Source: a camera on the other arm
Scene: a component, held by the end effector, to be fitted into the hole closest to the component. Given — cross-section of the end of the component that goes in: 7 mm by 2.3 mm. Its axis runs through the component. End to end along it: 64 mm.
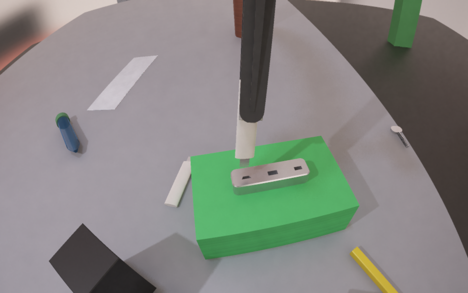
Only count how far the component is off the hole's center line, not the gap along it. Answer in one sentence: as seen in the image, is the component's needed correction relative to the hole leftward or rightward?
Its needed correction is rightward.
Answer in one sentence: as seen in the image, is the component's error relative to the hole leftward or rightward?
Its error is leftward.
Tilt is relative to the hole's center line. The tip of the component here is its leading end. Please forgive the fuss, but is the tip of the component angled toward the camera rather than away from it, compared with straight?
Yes
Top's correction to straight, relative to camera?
15° toward the camera.
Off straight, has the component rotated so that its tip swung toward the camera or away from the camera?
Toward the camera
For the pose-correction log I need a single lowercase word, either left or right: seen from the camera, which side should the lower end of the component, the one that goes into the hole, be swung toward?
right
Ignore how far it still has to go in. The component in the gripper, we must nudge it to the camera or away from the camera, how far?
To the camera, 1.9 mm.
